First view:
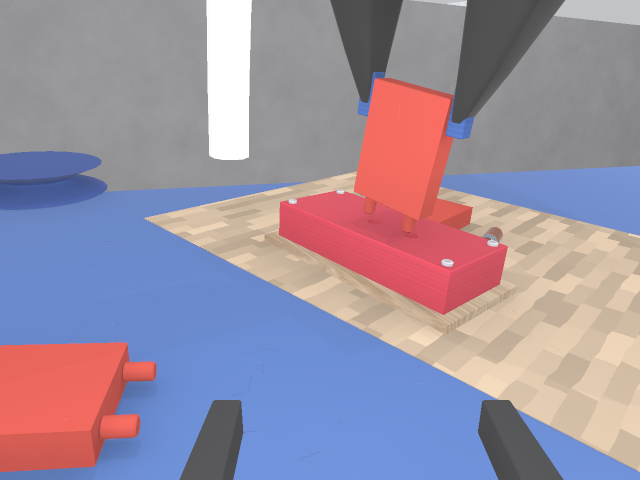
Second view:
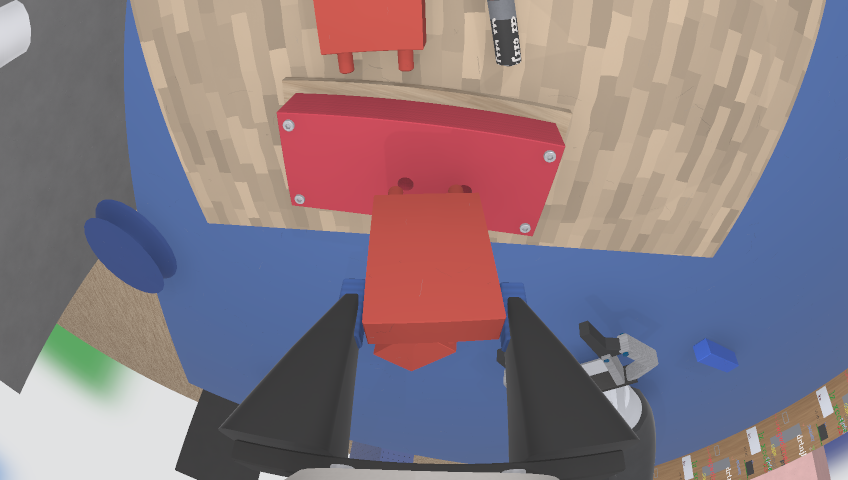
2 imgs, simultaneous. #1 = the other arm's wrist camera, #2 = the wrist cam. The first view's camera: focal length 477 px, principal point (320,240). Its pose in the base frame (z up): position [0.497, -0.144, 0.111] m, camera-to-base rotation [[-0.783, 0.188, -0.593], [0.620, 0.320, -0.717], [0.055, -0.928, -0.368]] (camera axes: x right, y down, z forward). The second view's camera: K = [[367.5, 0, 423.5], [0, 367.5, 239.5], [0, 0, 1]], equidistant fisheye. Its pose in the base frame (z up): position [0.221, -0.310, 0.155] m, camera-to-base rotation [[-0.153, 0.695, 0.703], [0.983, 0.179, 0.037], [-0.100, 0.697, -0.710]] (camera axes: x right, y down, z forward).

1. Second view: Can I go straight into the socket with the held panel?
No. Swing the held panel's rear end 7.8° left, pivoting on its tip. Twist it 5.1° clockwise, as seen from its rear end. Shift the held panel 3.8 mm right. Then slide it straight in.
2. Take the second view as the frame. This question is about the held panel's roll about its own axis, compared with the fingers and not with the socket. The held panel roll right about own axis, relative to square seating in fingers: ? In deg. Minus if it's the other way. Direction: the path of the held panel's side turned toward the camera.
0.0
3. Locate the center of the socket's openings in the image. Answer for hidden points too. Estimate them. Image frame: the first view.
(391,228)
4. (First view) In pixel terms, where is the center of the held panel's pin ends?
(387,220)
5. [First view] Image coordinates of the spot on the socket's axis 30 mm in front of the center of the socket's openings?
(398,173)
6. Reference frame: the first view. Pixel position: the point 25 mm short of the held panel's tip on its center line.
(397,177)
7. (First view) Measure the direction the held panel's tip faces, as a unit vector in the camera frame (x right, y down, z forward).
[-0.15, 0.88, 0.45]
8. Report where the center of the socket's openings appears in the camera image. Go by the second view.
(434,187)
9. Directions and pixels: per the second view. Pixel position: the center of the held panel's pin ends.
(425,190)
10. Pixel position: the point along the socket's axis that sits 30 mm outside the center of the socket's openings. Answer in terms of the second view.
(428,235)
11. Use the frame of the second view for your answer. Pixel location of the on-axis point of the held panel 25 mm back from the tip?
(428,230)
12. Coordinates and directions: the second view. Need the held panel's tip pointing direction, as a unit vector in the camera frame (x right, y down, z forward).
[-0.03, -0.71, 0.71]
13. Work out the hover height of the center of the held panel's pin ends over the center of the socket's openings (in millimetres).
3.1 mm
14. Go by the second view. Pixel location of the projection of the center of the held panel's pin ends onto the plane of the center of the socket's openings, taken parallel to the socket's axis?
(426,186)
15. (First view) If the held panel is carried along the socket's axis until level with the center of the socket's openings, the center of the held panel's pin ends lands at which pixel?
(386,226)
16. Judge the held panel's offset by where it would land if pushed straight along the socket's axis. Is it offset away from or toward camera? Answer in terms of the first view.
Away
